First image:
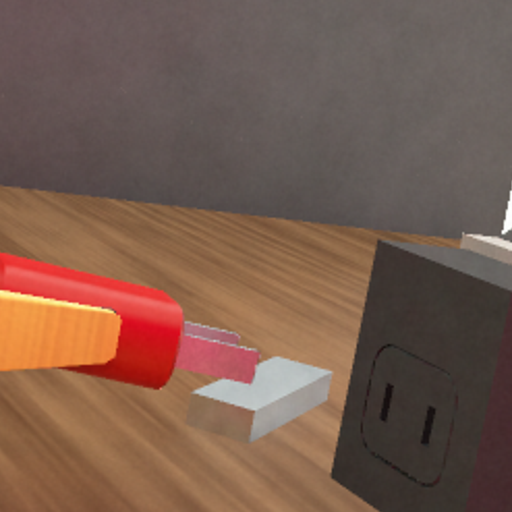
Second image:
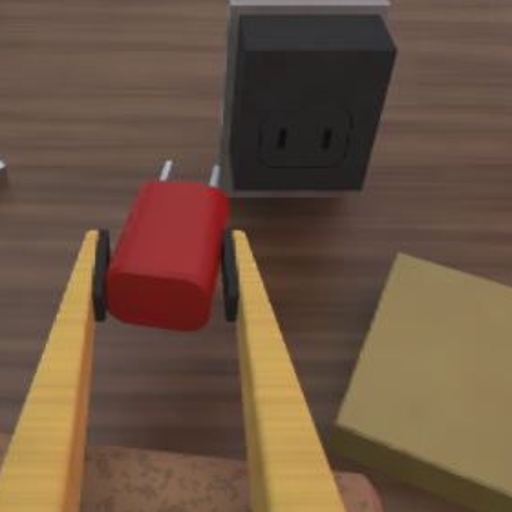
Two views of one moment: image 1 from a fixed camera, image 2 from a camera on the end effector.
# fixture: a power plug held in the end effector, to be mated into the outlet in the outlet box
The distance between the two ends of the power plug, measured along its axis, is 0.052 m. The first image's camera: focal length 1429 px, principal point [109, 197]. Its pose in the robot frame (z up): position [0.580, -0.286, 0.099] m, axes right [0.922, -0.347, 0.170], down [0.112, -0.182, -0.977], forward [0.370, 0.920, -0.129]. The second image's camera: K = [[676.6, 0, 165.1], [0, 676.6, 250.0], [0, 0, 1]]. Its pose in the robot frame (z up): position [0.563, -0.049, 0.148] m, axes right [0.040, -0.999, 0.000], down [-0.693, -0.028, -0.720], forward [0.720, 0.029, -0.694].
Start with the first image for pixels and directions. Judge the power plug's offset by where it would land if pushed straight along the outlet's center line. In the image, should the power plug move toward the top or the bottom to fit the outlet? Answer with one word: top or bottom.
bottom
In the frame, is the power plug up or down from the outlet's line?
It's up from the line in the frame.
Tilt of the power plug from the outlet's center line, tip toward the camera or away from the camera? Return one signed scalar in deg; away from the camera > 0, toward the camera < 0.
-8.4
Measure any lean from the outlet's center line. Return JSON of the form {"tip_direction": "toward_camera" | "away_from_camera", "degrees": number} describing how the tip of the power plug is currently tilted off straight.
{"tip_direction": "toward_camera", "degrees": 8.4}
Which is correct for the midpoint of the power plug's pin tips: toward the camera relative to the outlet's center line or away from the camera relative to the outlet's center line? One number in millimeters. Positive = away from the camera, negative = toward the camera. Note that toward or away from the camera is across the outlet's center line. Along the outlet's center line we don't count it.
31
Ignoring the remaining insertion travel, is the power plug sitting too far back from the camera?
Yes.
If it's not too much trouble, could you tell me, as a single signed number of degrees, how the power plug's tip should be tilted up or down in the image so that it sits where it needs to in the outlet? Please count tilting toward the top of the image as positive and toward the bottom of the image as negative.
+8.5°
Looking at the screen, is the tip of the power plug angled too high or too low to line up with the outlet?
Too low
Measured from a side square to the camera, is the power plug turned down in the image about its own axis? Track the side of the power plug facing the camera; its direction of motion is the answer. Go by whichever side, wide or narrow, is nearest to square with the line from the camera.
Yes
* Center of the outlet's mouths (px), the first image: [406, 414]
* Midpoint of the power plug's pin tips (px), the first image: [245, 358]
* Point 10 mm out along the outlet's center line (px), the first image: [359, 411]
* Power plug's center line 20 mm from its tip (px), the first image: [147, 336]
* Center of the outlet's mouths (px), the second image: [304, 139]
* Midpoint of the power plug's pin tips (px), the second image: [192, 173]
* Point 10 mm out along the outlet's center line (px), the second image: [309, 160]
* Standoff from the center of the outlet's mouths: 15 mm
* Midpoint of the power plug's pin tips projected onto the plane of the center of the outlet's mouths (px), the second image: [191, 140]
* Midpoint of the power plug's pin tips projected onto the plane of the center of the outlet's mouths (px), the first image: [312, 363]
